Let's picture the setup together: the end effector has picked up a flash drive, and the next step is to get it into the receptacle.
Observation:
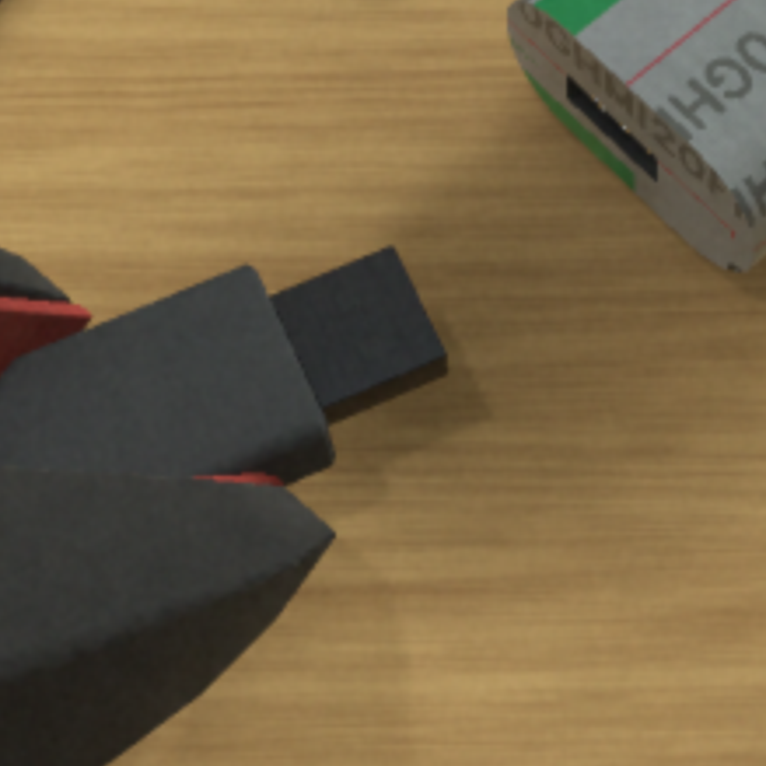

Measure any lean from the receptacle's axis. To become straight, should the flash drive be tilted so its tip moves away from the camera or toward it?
It should be tilted so its tip moves away from the camera.
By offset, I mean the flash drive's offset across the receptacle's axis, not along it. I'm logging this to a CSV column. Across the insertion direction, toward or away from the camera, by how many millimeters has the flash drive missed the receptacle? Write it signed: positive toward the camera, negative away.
5.1
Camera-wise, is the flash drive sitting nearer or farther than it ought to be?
nearer
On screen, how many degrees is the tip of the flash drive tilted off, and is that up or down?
17°, down
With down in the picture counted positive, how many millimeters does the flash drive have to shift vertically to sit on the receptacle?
-1.7 mm
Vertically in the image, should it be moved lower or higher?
Higher
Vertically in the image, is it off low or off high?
Low
